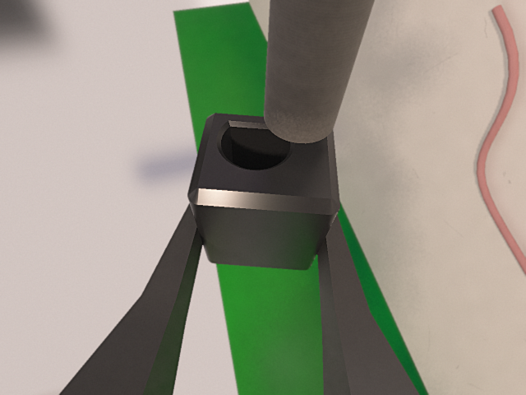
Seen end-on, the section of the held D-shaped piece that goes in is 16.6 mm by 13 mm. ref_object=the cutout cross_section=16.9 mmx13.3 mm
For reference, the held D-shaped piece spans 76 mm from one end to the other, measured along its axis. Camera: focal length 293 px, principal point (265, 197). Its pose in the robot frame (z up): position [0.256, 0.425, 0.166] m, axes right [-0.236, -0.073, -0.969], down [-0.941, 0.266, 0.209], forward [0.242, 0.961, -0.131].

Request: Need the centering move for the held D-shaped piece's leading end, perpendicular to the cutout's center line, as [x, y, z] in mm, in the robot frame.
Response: [-0.3, -0.6, 10.4]
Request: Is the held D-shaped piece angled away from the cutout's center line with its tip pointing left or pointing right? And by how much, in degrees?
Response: 0°
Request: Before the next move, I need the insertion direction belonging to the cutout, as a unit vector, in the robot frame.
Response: [-0.30, 0.95, 0.05]
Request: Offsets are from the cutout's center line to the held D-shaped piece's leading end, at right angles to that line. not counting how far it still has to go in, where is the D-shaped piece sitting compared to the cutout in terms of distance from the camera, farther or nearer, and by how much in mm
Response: farther, 4.0 mm
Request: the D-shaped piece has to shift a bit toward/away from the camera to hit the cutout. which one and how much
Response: toward, 4.0 mm
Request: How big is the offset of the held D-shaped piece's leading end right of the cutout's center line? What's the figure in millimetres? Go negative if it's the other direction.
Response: 9.6
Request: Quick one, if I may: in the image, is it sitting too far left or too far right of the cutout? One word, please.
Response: right
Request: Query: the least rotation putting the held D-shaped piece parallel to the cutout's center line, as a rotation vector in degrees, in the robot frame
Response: [0, 0, 0]
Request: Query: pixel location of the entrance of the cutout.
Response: (255, 139)
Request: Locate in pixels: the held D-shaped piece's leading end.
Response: (298, 120)
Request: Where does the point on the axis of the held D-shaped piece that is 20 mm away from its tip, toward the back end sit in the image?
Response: (314, 34)
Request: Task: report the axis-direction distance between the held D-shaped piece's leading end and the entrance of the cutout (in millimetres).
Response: 3.8 mm
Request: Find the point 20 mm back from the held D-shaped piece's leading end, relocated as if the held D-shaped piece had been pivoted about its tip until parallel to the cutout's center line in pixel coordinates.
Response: (314, 34)
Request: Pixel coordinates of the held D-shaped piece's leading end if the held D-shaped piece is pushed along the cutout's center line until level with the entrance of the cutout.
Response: (296, 132)
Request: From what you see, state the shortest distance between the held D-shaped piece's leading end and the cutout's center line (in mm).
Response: 10.4 mm
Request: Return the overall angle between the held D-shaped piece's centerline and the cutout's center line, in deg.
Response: 0°
